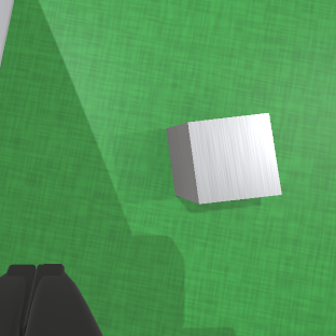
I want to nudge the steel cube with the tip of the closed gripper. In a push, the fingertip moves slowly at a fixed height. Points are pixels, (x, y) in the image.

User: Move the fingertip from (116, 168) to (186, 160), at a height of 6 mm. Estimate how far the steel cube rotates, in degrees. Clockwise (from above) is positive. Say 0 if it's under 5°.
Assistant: 0
